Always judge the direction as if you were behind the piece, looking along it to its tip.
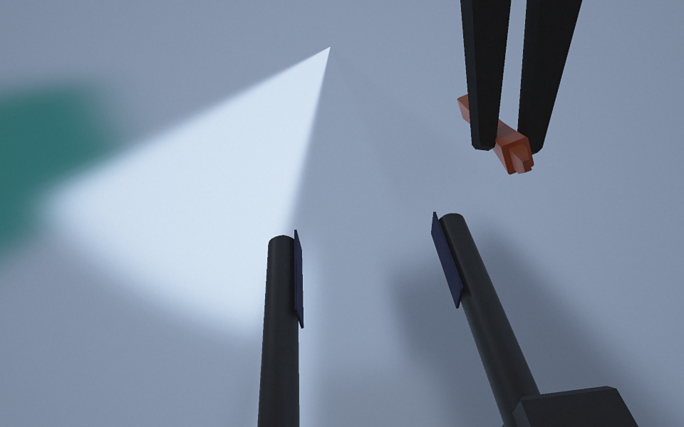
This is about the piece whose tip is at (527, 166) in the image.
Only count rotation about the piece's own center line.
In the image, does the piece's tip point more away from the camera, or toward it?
toward
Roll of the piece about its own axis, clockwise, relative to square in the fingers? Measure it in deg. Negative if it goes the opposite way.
+31
